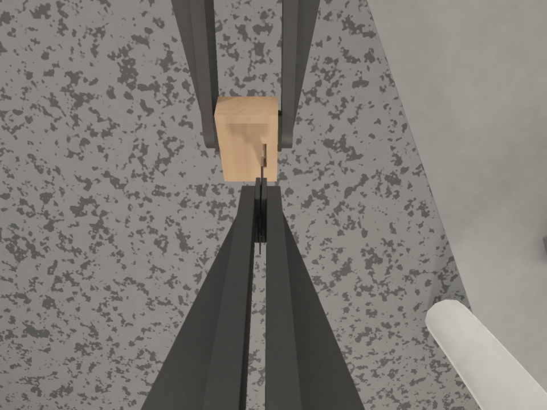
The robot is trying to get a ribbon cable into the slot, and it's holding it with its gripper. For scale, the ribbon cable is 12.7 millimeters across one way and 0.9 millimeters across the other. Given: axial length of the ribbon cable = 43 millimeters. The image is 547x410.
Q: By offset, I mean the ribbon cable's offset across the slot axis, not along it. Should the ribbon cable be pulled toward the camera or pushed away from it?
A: pulled
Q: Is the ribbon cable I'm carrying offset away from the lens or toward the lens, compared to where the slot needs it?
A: It's offset away from the lens.
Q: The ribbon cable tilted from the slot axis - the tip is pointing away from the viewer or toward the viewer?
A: Away
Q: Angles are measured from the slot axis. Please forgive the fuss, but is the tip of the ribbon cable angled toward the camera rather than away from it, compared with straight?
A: No
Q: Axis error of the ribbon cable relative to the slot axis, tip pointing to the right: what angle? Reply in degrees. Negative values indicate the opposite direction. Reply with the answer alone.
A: 0
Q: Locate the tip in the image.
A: x=262, y=162
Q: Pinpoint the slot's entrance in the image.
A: x=264, y=156
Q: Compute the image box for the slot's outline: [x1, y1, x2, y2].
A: [262, 144, 266, 167]
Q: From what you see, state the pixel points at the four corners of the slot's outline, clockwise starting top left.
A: x=262, y=144, x=266, y=144, x=266, y=167, x=263, y=167
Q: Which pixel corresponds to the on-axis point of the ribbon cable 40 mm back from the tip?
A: x=260, y=236
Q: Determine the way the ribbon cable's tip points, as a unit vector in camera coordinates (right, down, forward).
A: [0.00, -0.74, 0.67]
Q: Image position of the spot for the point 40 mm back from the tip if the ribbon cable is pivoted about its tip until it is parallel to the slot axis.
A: x=260, y=238
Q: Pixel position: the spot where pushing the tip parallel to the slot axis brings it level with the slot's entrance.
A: x=262, y=158
